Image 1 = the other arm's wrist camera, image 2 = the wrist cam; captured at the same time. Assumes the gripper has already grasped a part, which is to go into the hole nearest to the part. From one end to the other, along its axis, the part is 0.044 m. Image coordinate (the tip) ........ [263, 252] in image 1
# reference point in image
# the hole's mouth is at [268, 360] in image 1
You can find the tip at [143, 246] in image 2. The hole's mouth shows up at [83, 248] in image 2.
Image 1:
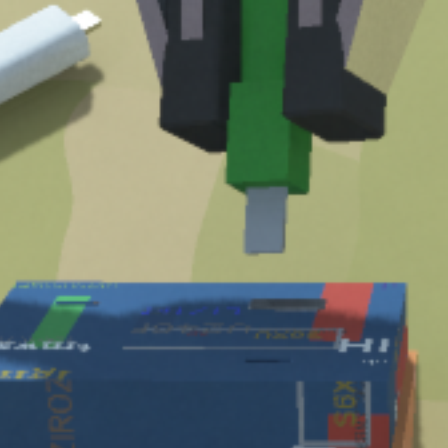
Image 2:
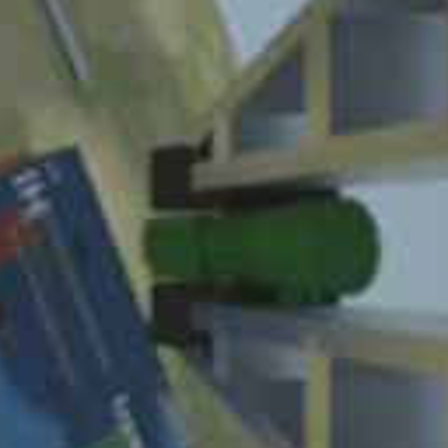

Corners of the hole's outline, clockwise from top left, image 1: [246, 358], [291, 358], [290, 362], [245, 362]
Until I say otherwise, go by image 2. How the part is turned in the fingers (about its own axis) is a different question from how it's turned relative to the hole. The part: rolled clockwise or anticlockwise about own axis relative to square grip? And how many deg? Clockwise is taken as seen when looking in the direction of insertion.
Can't tell exactly from this view: probably between 8 degrees clockwise and 26 degrees anticlockwise. A closer look or another angle would help.
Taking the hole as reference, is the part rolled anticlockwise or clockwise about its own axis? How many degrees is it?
Can't tell exactly from this view: somewhere between 46 degrees clockwise and 13 degrees clockwise. A closer look or another angle would help.
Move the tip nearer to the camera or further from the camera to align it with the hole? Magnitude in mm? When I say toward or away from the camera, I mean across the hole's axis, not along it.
3.4 mm further
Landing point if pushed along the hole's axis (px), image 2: [70, 259]
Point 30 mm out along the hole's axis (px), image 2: [267, 214]
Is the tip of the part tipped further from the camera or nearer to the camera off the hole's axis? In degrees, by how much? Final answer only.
28 degrees further
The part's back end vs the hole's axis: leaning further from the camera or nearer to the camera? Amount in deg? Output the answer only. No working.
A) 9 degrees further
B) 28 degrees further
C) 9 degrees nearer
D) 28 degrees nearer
D
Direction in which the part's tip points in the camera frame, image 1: [-0.05, 0.99, -0.17]
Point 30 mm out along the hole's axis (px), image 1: [260, 128]
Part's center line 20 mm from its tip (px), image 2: [218, 246]
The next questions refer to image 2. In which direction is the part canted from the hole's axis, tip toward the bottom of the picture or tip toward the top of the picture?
Up
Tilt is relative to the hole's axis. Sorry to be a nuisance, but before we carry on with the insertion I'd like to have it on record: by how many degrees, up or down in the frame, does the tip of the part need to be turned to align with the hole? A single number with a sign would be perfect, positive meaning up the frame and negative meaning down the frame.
-5°
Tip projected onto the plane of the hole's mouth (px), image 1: [267, 351]
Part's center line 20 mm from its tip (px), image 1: [272, 100]
